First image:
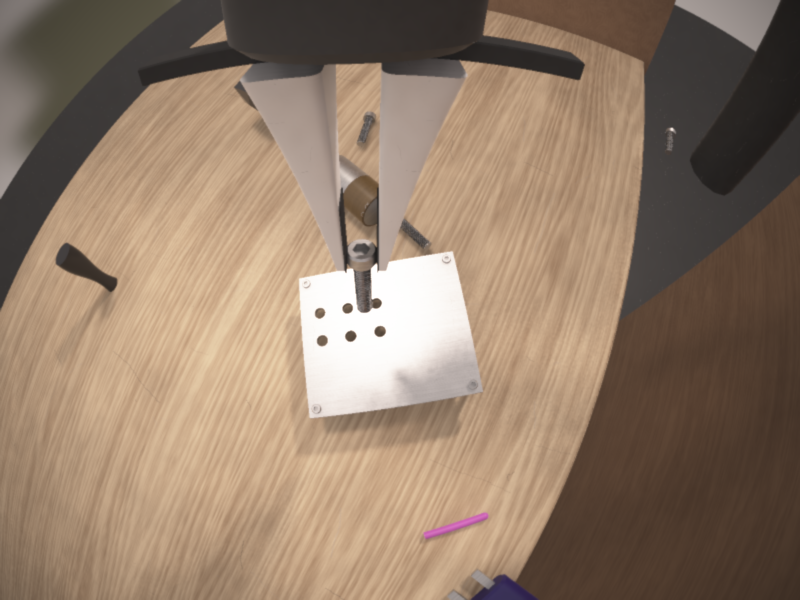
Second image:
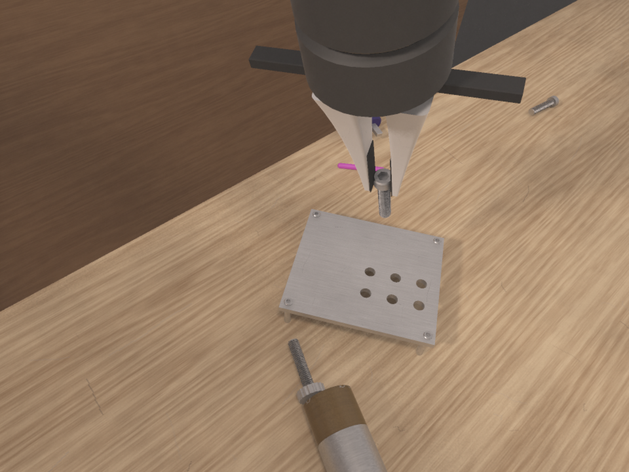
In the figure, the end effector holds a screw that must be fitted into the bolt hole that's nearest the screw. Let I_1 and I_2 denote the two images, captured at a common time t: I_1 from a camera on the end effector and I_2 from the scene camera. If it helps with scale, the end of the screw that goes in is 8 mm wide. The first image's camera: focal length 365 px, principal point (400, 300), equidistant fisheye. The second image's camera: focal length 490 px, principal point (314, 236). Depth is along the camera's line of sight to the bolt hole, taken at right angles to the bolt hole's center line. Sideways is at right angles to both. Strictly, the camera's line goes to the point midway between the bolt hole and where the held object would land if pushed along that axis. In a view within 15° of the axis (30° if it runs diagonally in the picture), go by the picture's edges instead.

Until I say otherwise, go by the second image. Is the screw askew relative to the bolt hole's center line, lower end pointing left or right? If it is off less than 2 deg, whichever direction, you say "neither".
Right
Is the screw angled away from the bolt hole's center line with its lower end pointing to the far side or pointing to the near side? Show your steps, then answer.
Lower end at (385, 213)
30 mm back along its center line: (383, 187)
If it were straight, that would be at (393, 180)
The difference has a component of 7.7 px to the near side
At about 1.12 px/mm, that's 7.7 / 1.12 = 6.9 mm
Its back end leans asin(6.9 / 30) = 13° that way, so its lower end points to the far side
=> Far side
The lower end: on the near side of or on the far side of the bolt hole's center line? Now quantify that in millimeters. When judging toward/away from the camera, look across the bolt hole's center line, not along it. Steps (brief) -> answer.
The second image: lower end at (385, 213), bolt hole at (370, 271)
The first image: lower end at (364, 307), bolt hole at (380, 331)
Let g be the gap along the axis, d the offset away from the second image's camera, and s the offset to the right in the second image
s ≈ -0.3 mm
In the second image it looks 40.3 mm out along the axis: 0.6 g + 0.8 d = 40.3
In the first image it looks 13.9 mm out along the axis: 0.3 g - 0.89 d + 0.35 s = 13.9
Solving: g = 60.8 mm, d = 4.8 mm
=> 4.8 mm to the far side
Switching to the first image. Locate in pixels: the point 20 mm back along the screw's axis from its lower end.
(363, 282)
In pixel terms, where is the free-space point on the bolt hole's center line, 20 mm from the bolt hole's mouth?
(375, 322)
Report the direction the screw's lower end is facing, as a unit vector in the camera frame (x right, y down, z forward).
[-0.05, 0.56, 0.82]
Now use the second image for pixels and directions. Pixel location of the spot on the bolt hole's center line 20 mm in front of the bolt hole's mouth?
(374, 255)
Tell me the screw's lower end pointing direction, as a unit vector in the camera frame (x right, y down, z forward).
[0.15, 0.48, 0.86]
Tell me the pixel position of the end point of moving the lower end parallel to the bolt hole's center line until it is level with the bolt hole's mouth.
(370, 267)
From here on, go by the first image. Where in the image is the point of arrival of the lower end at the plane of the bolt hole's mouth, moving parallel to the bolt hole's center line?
(381, 338)
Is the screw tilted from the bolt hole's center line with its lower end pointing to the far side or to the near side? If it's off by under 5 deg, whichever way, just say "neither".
Near side
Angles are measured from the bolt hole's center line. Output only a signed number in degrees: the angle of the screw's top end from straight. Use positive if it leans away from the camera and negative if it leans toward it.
9
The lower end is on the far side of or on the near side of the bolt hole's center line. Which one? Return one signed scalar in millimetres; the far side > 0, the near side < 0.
-4.4
